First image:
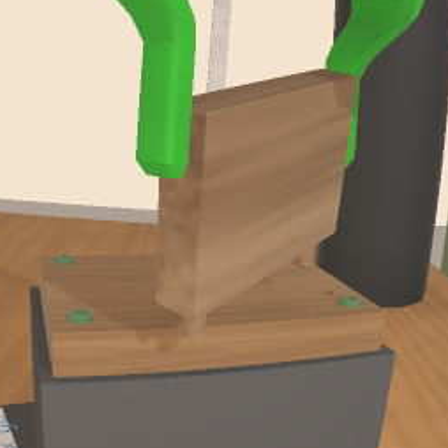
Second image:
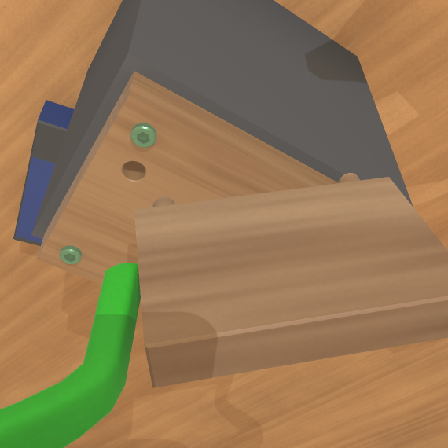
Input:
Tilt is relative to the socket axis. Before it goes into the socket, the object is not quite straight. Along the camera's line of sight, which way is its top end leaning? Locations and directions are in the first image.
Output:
Toward the camera

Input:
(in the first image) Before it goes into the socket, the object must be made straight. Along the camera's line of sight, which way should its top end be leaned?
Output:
Away from the camera

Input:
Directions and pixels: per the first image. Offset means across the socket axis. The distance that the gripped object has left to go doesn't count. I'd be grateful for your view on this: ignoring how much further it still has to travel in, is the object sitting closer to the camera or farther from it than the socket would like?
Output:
closer

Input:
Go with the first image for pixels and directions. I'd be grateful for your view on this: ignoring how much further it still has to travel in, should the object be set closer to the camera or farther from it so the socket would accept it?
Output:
farther

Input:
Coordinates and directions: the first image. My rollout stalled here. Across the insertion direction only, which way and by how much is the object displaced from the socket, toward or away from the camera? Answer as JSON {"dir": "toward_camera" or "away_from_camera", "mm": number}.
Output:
{"dir": "toward_camera", "mm": 10.9}

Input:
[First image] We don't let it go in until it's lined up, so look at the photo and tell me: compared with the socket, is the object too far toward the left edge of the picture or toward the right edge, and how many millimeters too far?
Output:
Toward the right edge, 1.1 mm

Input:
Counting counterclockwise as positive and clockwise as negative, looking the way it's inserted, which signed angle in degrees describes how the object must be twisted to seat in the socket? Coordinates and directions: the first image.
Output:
-34.4°

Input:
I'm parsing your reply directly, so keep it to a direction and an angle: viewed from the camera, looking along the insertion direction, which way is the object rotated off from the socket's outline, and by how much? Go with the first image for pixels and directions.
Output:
counterclockwise 34.4°
